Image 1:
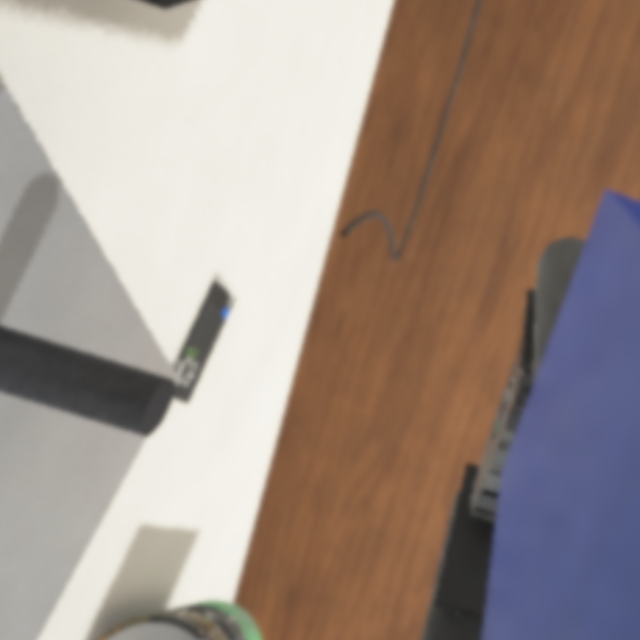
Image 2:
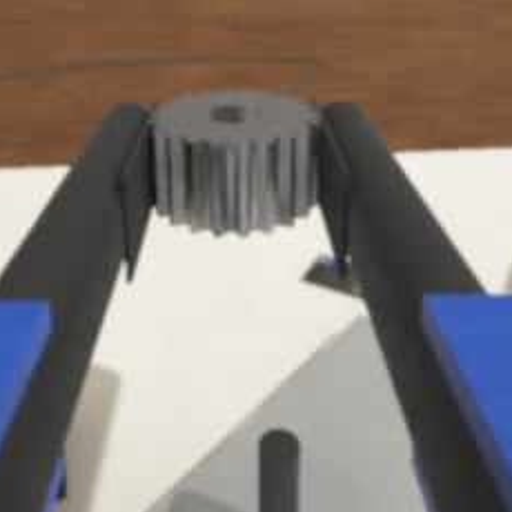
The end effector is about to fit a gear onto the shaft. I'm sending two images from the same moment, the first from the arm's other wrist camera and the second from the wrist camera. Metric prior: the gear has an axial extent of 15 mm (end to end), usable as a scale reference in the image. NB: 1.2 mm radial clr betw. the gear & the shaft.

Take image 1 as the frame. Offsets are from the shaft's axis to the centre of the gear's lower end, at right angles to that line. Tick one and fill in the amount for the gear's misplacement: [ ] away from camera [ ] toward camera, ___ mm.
Away from camera, 10 mm
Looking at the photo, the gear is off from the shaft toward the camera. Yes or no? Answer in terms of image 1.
No
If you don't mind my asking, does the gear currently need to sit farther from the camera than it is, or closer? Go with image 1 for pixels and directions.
closer
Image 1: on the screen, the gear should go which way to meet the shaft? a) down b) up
a
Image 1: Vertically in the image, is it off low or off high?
High
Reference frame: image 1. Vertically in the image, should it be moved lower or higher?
Lower
